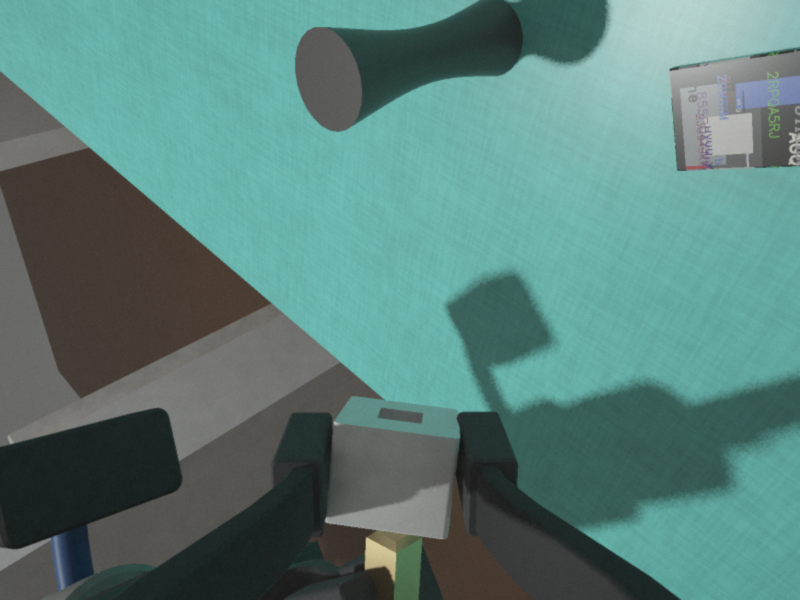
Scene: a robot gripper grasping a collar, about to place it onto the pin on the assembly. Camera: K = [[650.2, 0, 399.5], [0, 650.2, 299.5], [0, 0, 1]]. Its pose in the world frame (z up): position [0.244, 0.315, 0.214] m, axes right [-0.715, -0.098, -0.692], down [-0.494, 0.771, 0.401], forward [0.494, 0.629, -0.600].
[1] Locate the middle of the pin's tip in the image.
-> [394, 531]
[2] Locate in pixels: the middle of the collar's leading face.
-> [390, 507]
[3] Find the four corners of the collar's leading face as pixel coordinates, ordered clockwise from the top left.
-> [342, 480], [447, 494], [447, 540], [322, 522]
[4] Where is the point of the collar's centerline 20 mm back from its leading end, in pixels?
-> [400, 419]
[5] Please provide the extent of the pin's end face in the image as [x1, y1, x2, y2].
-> [375, 521, 413, 541]
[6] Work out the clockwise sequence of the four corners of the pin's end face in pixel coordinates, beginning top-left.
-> [375, 531], [393, 521], [413, 531], [395, 541]
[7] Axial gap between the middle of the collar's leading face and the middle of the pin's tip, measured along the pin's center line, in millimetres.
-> 6.5 mm
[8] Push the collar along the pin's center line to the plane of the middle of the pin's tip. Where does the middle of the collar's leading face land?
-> [388, 534]
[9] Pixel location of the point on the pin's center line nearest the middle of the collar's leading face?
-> [396, 504]
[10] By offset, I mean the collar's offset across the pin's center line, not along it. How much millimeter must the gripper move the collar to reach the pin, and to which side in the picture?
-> 1.3 mm to the right
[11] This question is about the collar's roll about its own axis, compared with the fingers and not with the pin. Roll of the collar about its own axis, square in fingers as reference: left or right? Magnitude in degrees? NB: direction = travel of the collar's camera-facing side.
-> Left, 5°
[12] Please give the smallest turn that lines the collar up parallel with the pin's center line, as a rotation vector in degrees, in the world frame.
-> [-6, -2, -2]
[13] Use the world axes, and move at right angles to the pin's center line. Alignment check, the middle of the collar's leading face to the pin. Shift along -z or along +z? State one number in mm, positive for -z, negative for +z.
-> 1.8
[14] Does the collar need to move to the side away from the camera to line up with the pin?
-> Yes
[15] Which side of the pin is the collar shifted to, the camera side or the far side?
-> The camera side, 1.4 mm.
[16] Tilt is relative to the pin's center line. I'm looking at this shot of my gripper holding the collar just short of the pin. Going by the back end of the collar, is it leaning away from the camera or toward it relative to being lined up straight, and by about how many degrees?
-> Away from the camera, 6°
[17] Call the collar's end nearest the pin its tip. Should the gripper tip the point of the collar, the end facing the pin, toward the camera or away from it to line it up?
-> Away from it
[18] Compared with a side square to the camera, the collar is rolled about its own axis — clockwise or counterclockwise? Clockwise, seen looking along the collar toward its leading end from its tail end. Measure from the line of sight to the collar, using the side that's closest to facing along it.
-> Clockwise
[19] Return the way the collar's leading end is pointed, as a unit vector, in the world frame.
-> [-0.37, 0.82, 0.43]
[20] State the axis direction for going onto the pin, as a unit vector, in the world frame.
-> [-0.37, 0.87, 0.33]
